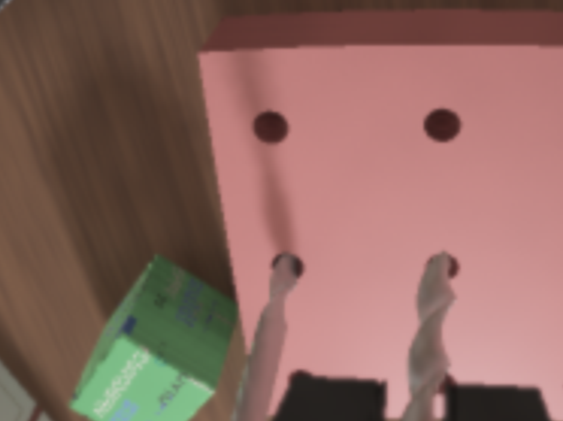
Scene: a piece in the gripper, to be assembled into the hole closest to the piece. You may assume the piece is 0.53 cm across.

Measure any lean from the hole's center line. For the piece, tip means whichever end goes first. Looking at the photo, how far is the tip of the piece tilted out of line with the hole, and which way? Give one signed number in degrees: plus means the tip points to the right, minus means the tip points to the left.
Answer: 3°
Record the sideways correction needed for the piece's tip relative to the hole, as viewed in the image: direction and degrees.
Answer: Left, 3°
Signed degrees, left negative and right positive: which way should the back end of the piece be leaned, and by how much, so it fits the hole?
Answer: +3°
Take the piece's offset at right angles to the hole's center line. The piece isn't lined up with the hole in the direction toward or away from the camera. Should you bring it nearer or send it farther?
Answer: Nearer
